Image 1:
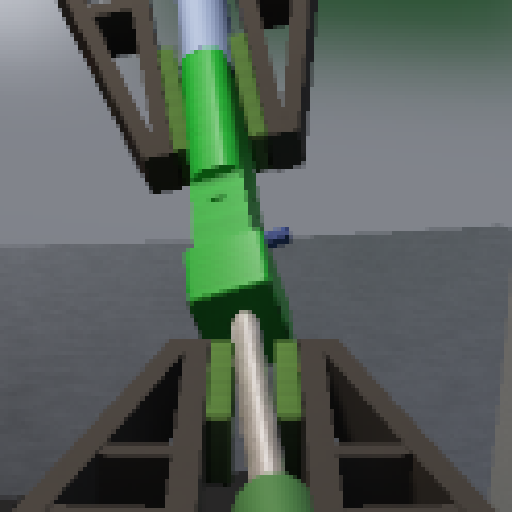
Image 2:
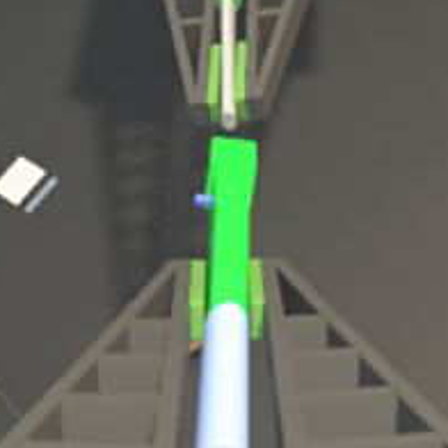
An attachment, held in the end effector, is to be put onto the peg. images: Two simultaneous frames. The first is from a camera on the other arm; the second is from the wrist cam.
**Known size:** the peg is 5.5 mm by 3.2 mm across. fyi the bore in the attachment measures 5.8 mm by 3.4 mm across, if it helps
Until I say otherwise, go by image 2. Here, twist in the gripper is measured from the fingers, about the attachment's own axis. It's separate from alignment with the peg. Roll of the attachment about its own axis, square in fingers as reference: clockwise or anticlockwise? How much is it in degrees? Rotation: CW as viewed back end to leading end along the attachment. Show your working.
Across its leading end, its midline runs from (209, 159) to (252, 164)
Square in the fingers, that would run from (209, 162) to (252, 162)
So it's rolled about 8° clockwise
Answer: clockwise, 8°
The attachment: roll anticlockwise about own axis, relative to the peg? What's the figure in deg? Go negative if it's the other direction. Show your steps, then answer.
Across its leading end, its midline runs from (209, 159) to (252, 164)
Matched to the peg, that would run from (209, 165) to (252, 158)
So it's rolled about 18° clockwise
Answer: -18
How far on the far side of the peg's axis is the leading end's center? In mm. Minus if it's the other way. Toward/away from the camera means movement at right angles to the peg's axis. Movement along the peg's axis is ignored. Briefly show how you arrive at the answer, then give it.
Image 2: leading end at (231, 162), peg at (228, 121)
Image 1: leading end at (243, 331), peg at (245, 335)
Let g be the gap along the axis, d the offset away from image 2's camera, and s the offset to the right in image 2
s ≈ 0.3 mm
In image 2 it looks 9.2 mm out along the axis: 0.71 g + 0.71 d = 9.2
In image 1 it looks 0.5 mm out along the axis: 0.36 g - 0.93 d - 0.04 s = 0.5
Solving: g = 9.7 mm, d = 3.2 mm
Answer: 3.2
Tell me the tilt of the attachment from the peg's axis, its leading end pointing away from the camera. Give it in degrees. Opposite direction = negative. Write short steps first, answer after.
If it were straight, the attachment would be seen about 48° from end-on
It's seen about 31° from end-on
Its back end leans 48 - 31 = 17° nearer to the camera, so its leading end points further from the camera
Answer: 17
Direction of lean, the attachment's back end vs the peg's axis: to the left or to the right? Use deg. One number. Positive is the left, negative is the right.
1
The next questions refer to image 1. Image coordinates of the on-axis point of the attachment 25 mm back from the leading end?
(228, 211)
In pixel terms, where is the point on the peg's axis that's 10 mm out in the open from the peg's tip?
(241, 303)
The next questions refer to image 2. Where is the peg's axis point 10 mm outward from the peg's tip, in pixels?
(229, 153)
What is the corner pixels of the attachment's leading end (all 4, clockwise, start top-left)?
(212, 136), (256, 141), (249, 186), (206, 182)
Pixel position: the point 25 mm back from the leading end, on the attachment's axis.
(228, 227)
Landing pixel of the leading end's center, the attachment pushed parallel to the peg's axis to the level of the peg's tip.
(230, 130)
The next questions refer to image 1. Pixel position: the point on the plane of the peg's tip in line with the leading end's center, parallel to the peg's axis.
(248, 362)
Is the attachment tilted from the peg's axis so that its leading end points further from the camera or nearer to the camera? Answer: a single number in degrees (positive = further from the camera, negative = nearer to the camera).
16
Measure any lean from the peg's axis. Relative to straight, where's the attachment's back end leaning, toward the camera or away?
It's leaning toward the camera.
